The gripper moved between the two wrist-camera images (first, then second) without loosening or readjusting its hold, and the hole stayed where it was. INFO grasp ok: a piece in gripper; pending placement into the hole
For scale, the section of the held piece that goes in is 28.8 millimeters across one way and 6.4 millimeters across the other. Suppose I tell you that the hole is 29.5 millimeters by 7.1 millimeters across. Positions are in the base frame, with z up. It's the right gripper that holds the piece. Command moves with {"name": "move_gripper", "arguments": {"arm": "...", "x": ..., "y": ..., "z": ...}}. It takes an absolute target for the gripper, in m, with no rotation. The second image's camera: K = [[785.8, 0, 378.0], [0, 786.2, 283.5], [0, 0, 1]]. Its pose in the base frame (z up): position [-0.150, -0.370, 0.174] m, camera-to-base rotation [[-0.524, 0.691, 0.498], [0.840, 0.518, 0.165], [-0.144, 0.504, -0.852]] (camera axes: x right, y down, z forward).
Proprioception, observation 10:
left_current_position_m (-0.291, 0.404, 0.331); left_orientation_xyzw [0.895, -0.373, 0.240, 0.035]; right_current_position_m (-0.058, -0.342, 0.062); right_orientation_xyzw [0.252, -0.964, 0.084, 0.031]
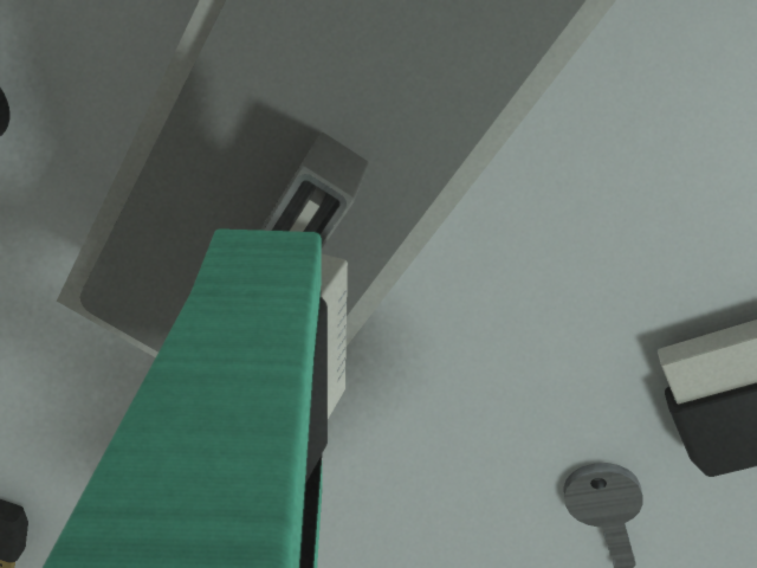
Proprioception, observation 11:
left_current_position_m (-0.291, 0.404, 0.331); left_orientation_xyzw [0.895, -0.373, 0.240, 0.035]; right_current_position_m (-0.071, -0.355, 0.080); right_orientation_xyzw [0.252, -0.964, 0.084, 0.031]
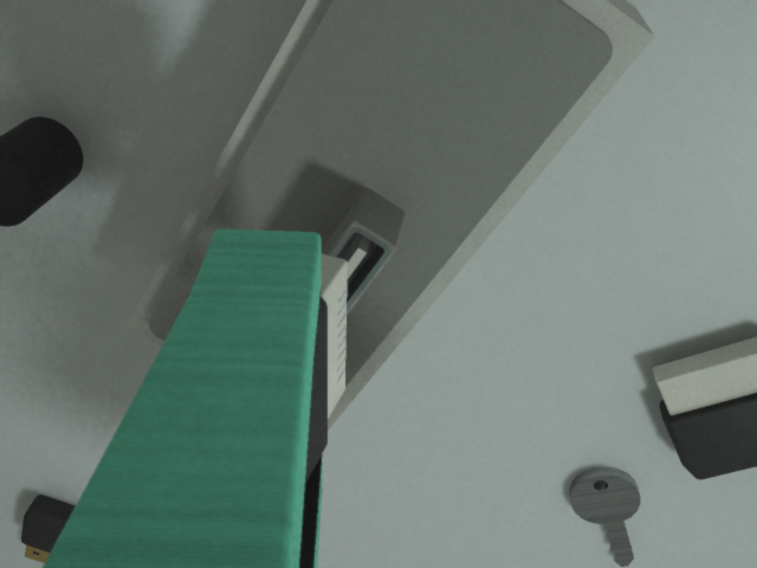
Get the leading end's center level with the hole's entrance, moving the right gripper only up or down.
{"name": "move_gripper", "arguments": {"arm": "right", "x": -0.071, "y": -0.355, "z": 0.058}}
